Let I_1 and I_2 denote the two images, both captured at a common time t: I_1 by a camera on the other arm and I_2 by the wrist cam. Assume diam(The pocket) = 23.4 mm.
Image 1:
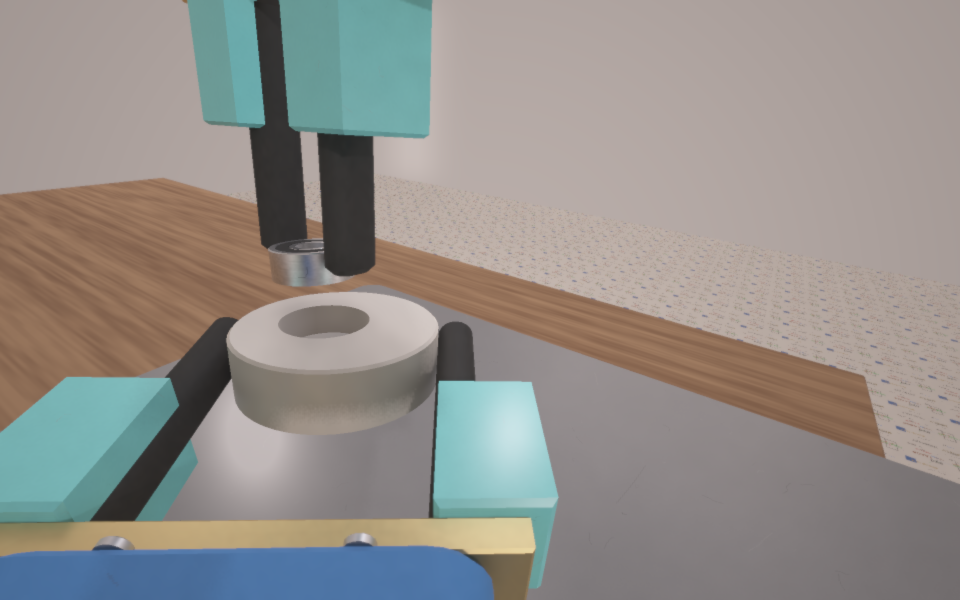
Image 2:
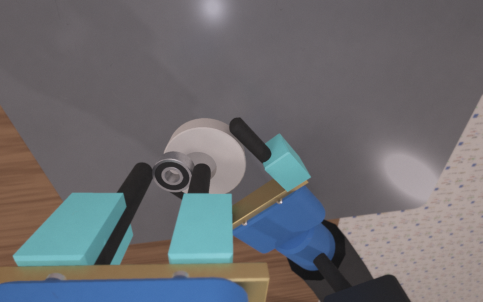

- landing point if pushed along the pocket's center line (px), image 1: (317,304)
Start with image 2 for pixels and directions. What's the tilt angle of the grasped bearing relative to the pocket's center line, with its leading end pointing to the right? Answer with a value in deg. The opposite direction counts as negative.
3.2
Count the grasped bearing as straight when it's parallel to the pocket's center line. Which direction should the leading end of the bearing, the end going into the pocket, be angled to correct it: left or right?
left
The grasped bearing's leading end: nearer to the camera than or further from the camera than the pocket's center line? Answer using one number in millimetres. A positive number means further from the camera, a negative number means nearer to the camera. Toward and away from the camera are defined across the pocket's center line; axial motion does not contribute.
-1.6
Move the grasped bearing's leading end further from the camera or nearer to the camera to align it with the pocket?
further
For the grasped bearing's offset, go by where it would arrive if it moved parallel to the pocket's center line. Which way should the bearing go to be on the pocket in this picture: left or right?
right
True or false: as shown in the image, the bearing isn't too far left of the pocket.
False
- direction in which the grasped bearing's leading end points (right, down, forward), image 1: [-0.01, 0.95, 0.31]
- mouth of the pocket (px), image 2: (198,167)
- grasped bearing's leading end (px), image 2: (176,168)
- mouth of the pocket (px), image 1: (325,320)
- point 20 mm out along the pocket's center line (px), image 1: (320,247)
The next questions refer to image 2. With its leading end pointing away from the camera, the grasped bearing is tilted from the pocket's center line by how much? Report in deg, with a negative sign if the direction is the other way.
-1.3
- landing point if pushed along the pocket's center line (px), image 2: (178,160)
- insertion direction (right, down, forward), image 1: [-0.06, 0.94, 0.34]
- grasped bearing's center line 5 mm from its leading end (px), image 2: (173,172)
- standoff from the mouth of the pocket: 8.8 mm
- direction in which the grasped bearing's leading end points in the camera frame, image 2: [0.01, -0.47, 0.88]
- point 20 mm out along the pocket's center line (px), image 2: (194,186)
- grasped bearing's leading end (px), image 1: (315,275)
